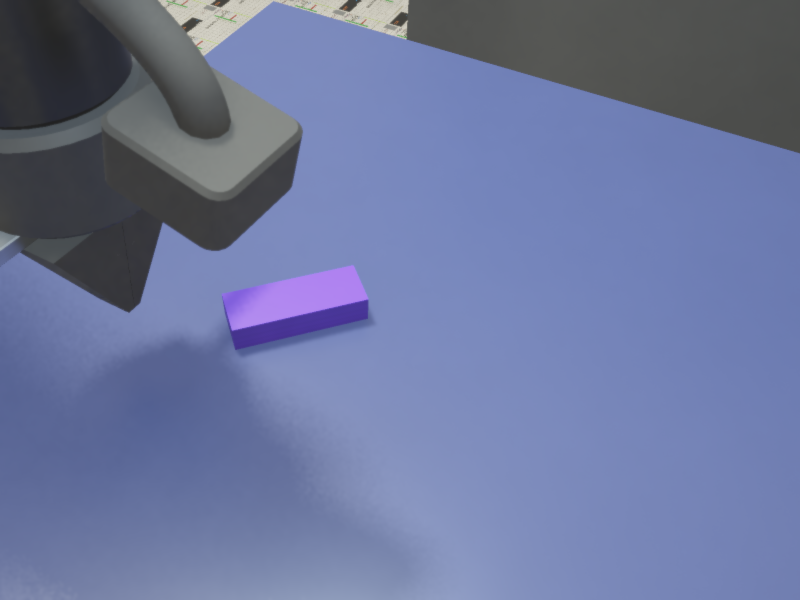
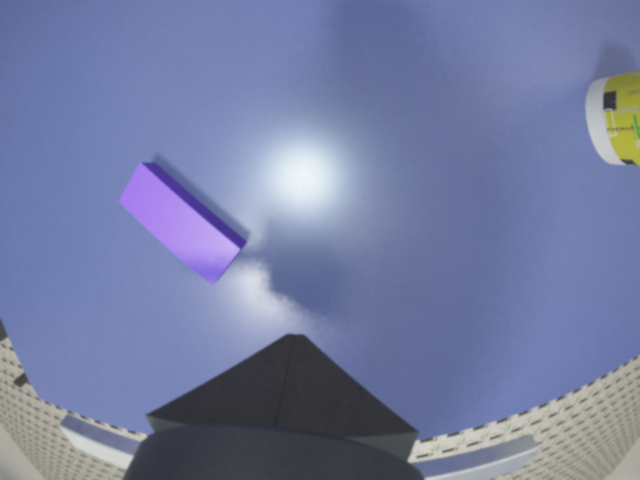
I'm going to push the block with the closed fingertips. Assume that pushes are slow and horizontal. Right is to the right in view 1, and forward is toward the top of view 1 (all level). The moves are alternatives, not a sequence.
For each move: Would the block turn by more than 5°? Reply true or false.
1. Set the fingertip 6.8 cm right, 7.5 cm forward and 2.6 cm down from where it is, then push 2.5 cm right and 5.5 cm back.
true
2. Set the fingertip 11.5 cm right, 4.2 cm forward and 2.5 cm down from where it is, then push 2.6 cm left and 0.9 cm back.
false
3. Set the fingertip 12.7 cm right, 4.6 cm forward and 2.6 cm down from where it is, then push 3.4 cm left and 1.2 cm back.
false
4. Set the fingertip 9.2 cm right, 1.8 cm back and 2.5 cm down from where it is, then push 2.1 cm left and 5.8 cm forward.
true
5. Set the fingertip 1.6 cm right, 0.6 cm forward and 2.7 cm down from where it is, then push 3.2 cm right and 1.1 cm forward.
false
